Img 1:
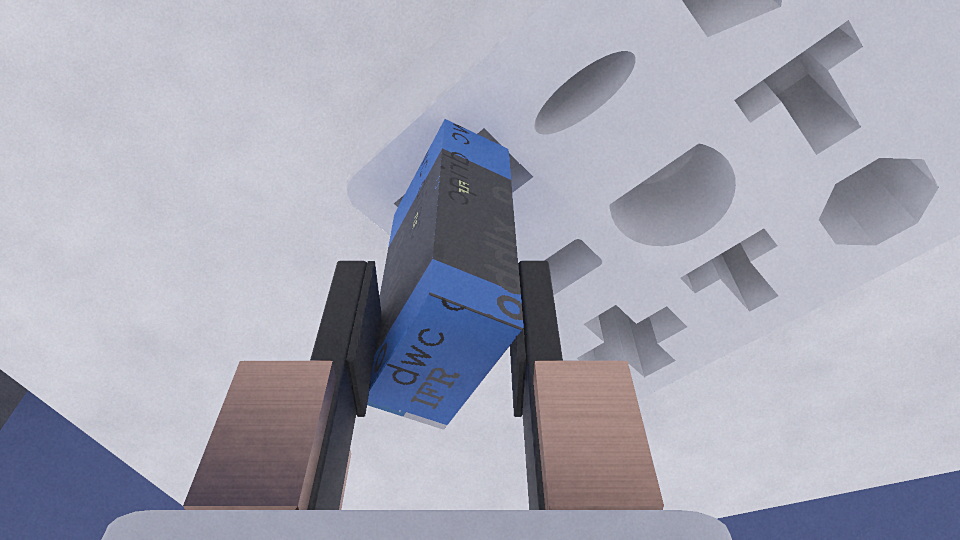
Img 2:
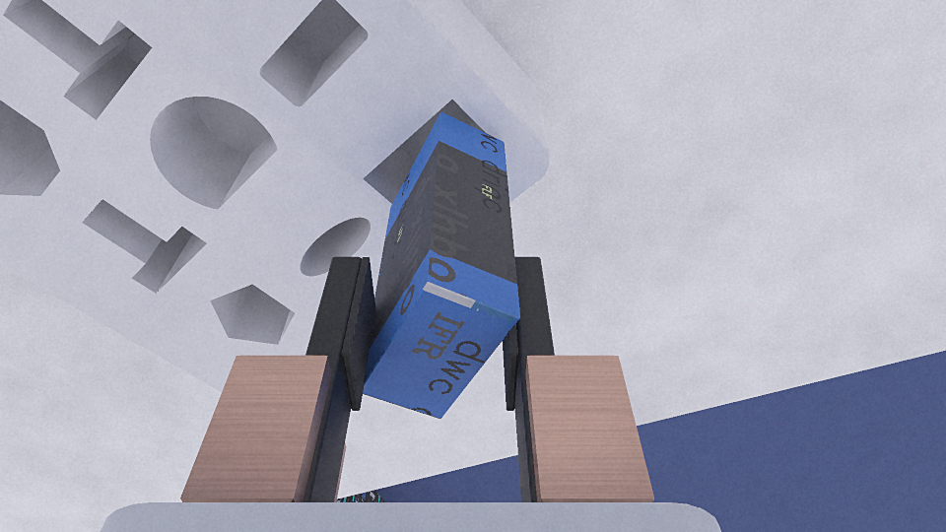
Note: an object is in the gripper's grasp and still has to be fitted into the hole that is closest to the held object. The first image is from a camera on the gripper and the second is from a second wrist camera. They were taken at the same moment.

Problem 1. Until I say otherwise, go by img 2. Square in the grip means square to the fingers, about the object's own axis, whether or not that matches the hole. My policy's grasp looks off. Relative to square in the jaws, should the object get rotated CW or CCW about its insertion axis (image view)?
CCW

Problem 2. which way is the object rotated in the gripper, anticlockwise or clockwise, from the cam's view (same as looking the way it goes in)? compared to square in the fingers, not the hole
clockwise

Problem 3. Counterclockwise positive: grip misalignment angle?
-28°

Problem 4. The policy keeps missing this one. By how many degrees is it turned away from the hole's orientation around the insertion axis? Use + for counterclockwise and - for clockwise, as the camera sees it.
20°

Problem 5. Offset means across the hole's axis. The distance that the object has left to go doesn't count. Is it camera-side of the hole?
No.

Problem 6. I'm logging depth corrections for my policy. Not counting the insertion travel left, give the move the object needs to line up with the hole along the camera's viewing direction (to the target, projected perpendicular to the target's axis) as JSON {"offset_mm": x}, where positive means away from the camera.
{"offset_mm": -2.9}

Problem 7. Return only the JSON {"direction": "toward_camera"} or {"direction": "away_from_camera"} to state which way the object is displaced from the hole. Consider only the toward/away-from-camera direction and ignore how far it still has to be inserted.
{"direction": "away_from_camera"}

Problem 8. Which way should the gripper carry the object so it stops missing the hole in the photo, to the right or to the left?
It should carry it to the left.

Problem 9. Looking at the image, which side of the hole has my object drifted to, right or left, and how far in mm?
Right, 4.4 mm

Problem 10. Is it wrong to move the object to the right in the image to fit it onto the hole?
Yes
